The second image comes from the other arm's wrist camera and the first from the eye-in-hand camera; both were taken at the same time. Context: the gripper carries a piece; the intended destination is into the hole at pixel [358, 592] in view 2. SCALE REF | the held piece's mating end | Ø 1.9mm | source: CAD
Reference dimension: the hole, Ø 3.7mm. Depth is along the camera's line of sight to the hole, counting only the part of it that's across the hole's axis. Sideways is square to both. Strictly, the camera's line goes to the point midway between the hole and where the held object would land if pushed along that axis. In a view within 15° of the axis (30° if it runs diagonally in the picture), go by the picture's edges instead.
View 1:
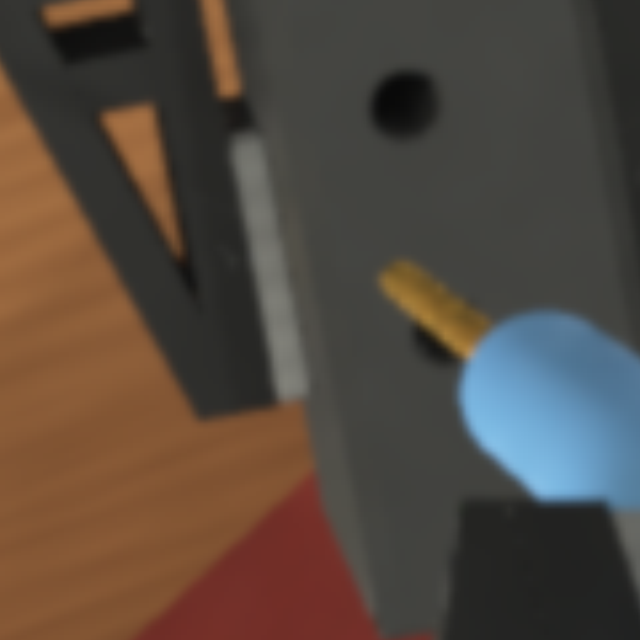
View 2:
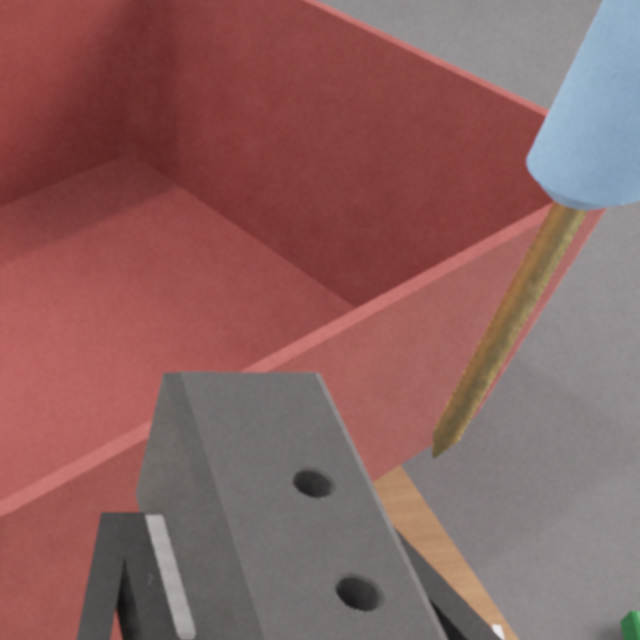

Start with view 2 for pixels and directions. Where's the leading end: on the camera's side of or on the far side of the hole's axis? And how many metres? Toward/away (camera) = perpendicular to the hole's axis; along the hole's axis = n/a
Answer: far side, 0.0062 m

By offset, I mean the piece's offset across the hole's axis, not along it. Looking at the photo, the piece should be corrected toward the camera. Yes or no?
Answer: Yes

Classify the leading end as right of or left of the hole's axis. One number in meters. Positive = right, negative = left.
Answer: +0.0004

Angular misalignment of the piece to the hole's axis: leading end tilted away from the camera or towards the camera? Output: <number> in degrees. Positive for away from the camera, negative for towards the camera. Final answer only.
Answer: +7

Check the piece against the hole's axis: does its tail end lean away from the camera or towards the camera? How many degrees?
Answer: towards, 7°
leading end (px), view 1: (388, 270)
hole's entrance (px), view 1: (406, 105)
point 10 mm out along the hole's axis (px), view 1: (444, 155)
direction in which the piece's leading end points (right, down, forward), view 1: [0.04, -0.11, 0.99]
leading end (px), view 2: (433, 457)
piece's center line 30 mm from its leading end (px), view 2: (602, 148)
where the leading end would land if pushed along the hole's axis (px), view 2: (386, 550)
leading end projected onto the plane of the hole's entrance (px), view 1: (346, 203)

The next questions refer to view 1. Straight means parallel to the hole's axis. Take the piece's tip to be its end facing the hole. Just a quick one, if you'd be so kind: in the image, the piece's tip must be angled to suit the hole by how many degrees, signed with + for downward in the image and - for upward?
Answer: -7°

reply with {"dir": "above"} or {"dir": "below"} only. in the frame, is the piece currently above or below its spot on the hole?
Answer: {"dir": "below"}

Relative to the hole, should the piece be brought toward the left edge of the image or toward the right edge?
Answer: It should be brought toward the right edge.
